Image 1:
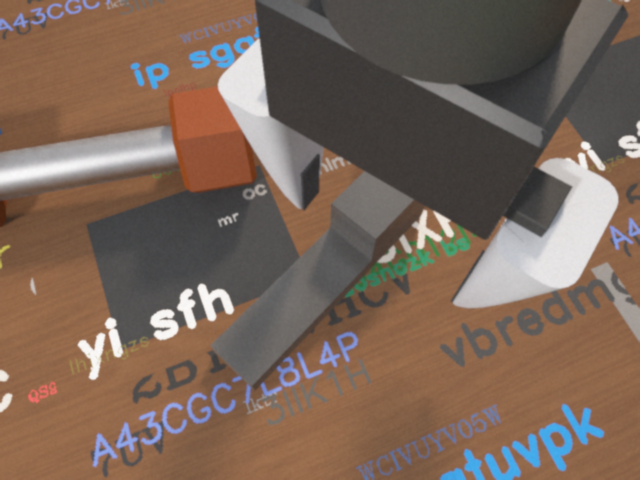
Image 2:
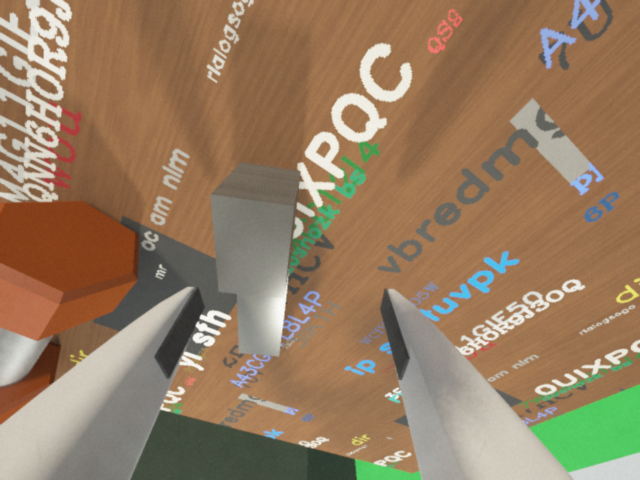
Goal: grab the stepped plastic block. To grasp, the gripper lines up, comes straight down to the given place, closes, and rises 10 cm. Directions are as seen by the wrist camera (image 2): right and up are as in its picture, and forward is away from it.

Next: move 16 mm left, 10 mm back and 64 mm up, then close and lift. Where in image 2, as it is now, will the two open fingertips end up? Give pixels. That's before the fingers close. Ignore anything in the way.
(151, 142) and (349, 146)

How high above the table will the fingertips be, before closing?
11 mm

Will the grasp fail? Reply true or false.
true

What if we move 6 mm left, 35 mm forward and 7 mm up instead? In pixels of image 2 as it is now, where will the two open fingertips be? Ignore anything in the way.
(219, 271) and (356, 272)

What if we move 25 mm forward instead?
(223, 287) and (370, 288)

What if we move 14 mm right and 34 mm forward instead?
(254, 283) and (392, 285)

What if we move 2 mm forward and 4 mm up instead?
(204, 286) and (380, 288)
